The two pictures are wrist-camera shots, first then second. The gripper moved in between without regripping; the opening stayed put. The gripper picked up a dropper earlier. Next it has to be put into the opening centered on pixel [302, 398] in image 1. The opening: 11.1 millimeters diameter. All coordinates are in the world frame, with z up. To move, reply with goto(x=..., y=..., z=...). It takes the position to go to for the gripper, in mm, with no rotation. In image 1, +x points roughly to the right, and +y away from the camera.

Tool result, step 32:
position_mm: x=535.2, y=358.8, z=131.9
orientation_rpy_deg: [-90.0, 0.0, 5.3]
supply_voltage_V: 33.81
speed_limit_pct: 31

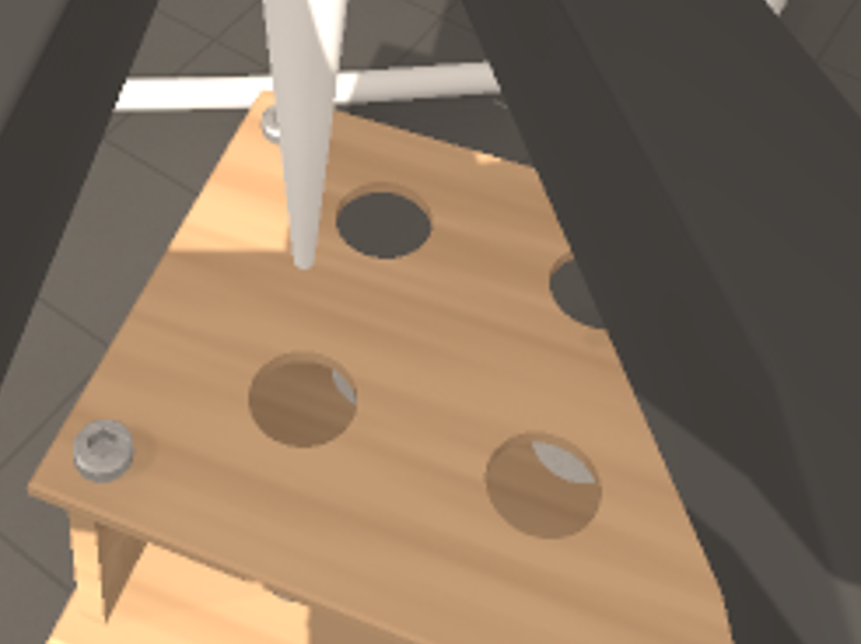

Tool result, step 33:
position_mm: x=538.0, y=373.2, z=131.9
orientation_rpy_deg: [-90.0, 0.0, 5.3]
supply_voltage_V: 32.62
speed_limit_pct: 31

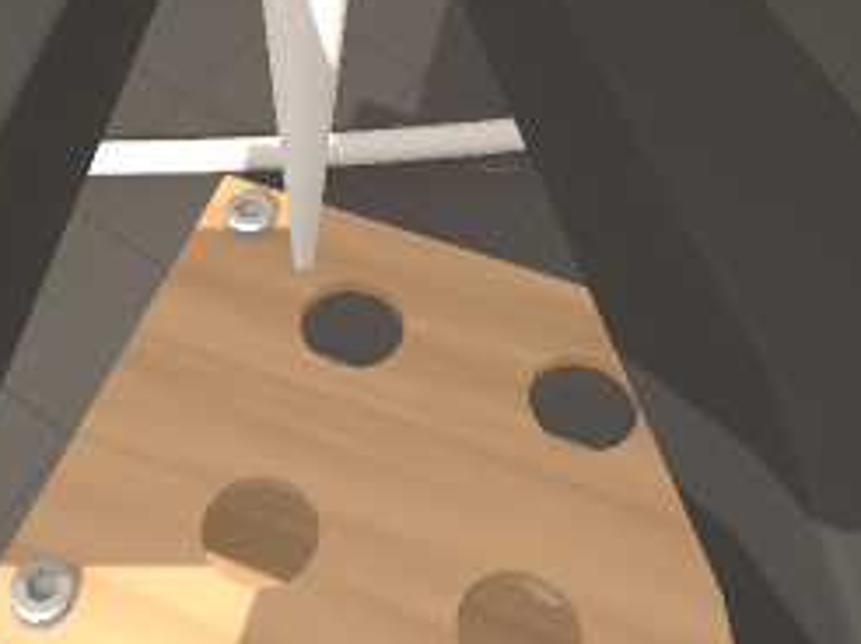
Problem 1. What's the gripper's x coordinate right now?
538.0
